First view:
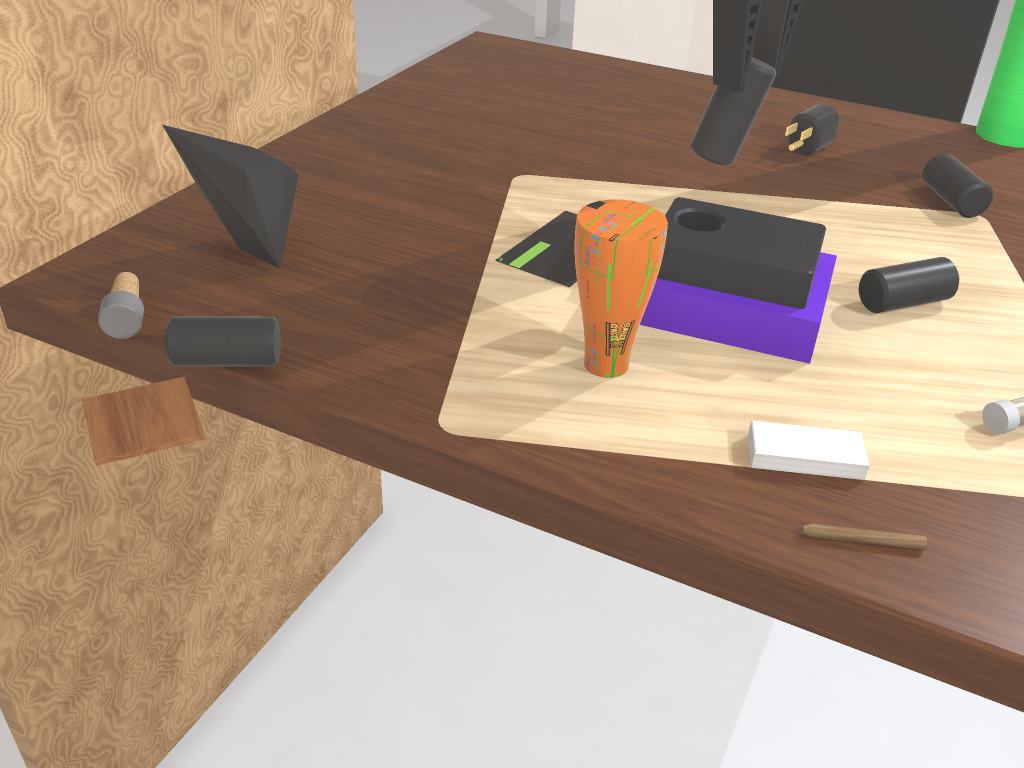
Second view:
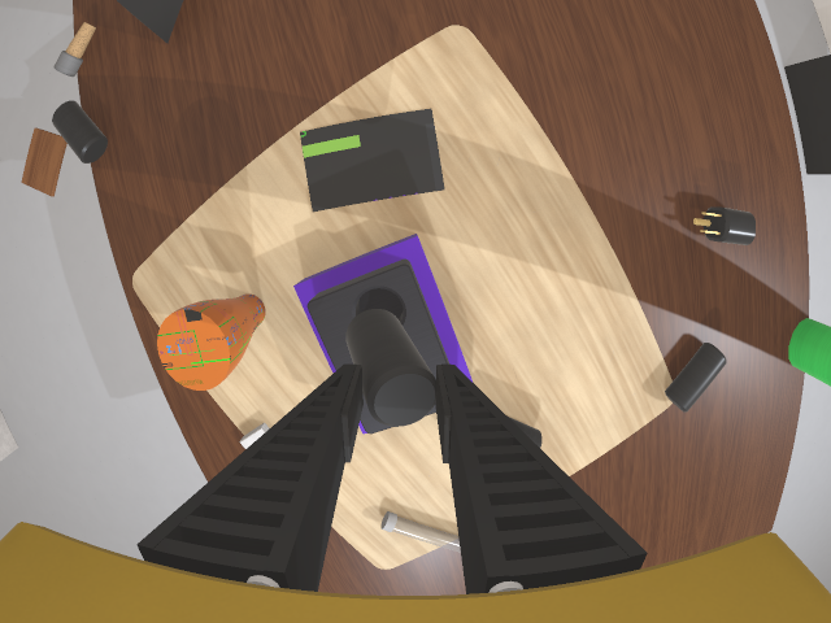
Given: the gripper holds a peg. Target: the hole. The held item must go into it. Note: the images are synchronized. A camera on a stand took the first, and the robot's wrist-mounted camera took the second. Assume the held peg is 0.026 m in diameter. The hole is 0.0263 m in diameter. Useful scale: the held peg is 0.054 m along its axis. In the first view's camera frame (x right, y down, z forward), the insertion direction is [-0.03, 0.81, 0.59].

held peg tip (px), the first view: [710, 156]
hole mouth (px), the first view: [699, 219]
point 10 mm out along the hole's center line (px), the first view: [702, 203]
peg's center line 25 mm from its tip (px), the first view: [730, 113]
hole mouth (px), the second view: [379, 312]
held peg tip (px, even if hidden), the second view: [373, 333]
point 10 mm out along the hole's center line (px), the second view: [377, 317]
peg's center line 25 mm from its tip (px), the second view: [385, 360]
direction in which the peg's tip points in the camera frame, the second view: [-0.27, -0.38, 0.88]
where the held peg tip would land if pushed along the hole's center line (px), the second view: [379, 312]
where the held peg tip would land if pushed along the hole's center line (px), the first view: [700, 219]

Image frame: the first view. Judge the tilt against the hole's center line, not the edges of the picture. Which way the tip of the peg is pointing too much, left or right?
It points too much to the left.

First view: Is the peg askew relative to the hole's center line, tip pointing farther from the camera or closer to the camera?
closer
